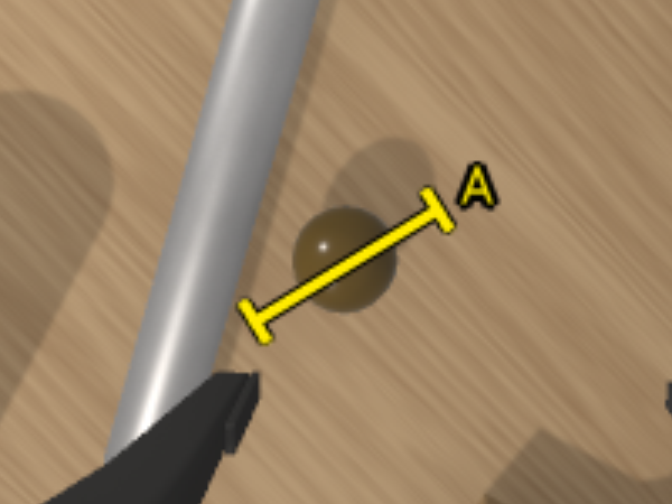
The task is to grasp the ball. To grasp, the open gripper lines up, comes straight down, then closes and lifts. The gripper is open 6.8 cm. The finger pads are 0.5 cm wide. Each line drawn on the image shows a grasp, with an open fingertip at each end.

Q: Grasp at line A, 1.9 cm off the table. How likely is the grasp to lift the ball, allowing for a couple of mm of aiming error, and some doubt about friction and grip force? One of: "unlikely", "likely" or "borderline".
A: likely
